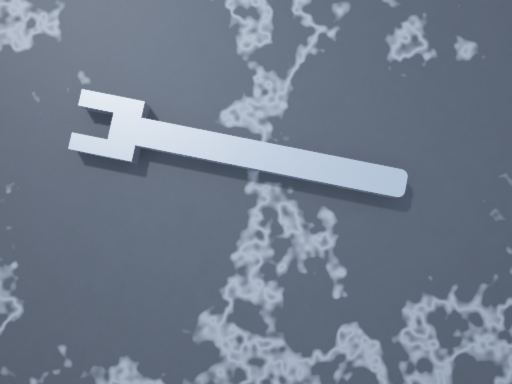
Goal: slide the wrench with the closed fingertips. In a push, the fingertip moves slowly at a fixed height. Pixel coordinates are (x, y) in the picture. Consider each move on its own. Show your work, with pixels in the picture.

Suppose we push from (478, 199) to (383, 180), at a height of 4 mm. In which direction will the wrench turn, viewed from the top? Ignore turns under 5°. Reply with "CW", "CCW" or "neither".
Center of mass: (225, 149)
Looking along the push, its line passes 1 mm right of the center of mass.
That leaves almost no lever to turn it.
Answer: neither

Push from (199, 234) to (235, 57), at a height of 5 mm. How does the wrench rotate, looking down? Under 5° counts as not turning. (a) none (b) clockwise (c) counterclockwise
Center of mass: (225, 149)
Looking along the push, its line passes 5 mm left of the center of mass.
Pushing on the left turns it clockwise.
Answer: b
